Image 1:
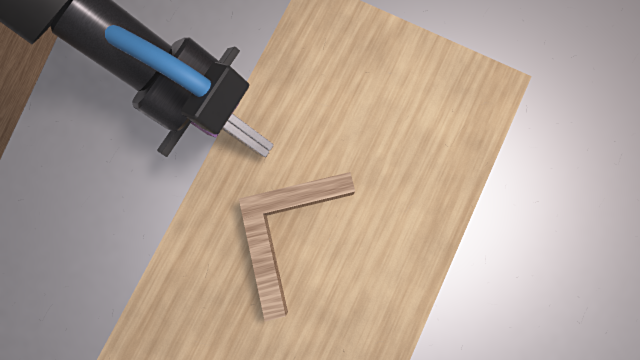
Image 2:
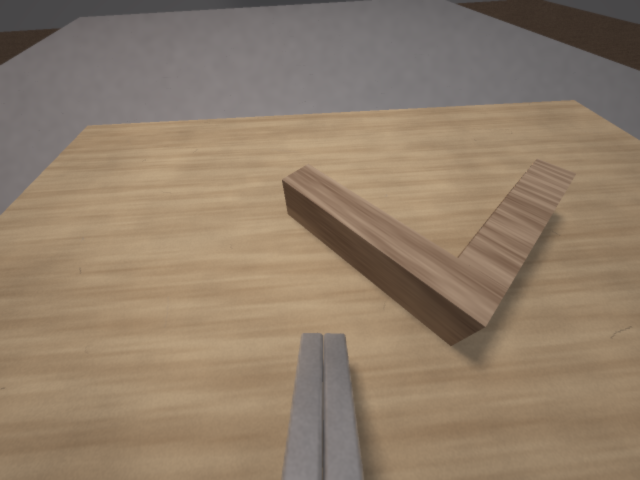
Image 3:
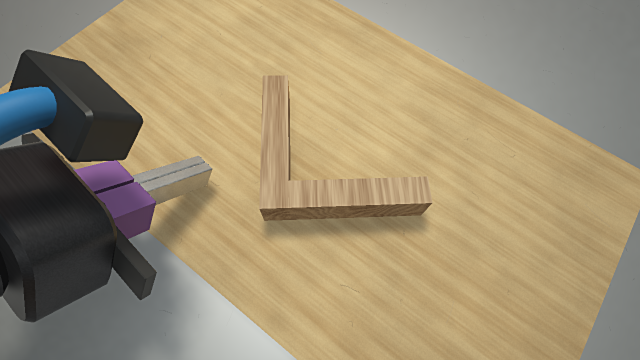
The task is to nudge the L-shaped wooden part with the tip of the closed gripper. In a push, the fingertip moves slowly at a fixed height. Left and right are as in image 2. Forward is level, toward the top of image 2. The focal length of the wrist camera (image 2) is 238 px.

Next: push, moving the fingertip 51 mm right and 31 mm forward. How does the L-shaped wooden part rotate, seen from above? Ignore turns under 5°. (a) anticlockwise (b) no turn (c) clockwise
a

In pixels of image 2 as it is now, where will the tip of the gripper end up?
(443, 269)

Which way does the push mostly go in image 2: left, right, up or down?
right

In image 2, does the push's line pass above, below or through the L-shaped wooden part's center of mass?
Below it
